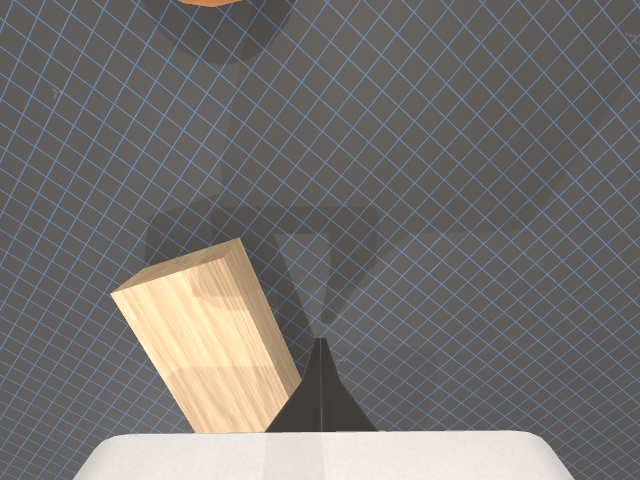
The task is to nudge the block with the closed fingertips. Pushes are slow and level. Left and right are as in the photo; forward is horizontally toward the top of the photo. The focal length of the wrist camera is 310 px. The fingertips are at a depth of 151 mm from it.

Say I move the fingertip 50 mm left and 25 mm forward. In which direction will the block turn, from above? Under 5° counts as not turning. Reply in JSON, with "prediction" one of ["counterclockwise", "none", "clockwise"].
{"prediction": "counterclockwise"}

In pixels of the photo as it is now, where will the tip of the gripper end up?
(213, 295)
